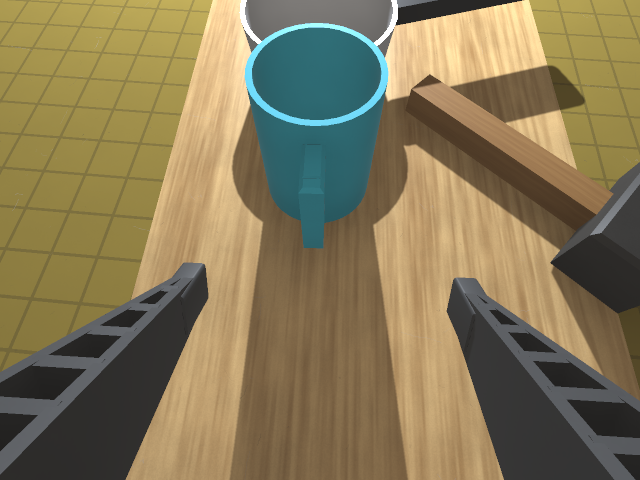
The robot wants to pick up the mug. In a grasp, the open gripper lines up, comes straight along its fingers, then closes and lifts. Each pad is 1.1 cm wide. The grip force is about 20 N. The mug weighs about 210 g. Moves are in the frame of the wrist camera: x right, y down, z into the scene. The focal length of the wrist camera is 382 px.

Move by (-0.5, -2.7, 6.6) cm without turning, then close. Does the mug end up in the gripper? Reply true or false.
false

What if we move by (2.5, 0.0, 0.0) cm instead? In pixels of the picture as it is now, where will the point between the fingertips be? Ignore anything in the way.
(404, 288)

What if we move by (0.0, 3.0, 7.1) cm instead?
(325, 328)

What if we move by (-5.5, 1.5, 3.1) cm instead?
(188, 315)

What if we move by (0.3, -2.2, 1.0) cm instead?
(336, 219)

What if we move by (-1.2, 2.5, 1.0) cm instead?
(290, 357)

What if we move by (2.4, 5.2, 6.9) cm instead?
(372, 375)
